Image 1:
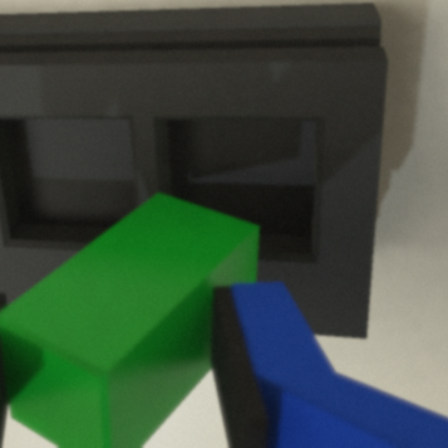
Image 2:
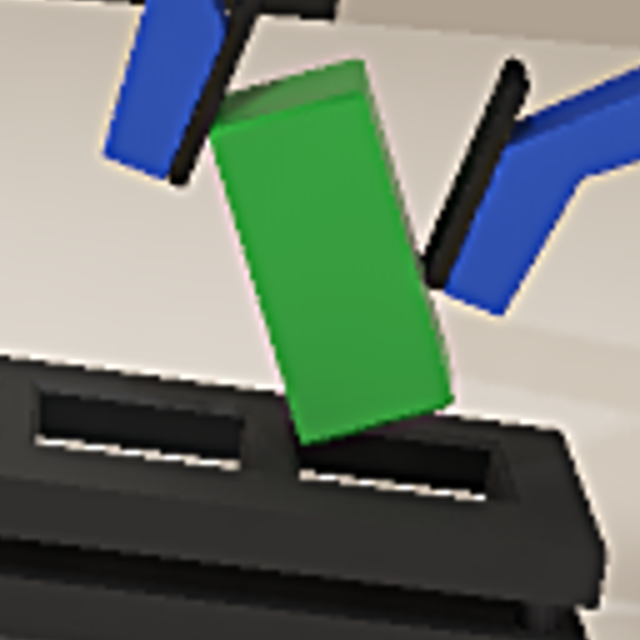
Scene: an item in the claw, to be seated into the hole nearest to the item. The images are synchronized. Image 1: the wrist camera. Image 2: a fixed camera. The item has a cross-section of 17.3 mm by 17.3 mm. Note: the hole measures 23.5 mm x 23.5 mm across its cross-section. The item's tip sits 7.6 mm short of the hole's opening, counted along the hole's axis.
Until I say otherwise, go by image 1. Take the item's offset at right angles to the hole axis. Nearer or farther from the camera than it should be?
farther
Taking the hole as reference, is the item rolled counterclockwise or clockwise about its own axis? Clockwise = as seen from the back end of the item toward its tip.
clockwise
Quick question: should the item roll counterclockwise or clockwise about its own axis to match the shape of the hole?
counterclockwise
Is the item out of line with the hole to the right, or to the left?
left
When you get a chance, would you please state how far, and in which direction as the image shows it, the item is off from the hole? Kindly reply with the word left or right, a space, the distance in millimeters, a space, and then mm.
left 2.9 mm
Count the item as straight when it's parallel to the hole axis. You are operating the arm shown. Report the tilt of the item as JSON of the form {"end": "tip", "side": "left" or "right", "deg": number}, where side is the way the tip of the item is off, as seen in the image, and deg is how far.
{"end": "tip", "side": "right", "deg": 25}
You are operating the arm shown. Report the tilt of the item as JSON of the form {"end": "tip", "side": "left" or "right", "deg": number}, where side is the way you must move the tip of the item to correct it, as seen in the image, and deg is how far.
{"end": "tip", "side": "left", "deg": 25}
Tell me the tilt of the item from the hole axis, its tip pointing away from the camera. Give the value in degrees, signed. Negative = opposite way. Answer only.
-5
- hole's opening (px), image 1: (237, 191)
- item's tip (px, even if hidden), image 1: (207, 254)
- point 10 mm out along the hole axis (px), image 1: (233, 223)
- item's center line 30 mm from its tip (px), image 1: (86, 366)
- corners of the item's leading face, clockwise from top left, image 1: (164, 196), (256, 226), (251, 313), (165, 278)
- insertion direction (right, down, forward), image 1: [0.24, -0.43, 0.87]
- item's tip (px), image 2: (378, 405)
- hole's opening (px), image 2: (399, 457)
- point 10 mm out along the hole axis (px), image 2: (414, 372)
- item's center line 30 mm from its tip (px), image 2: (303, 153)
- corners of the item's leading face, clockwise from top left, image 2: (310, 403), (445, 366), (449, 407), (309, 446)
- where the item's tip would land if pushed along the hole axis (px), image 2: (367, 470)
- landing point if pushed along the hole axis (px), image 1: (212, 229)
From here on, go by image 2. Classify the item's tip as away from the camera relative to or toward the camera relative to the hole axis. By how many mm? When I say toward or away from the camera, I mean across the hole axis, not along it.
toward, 7.6 mm
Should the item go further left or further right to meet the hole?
right
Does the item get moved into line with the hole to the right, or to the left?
right
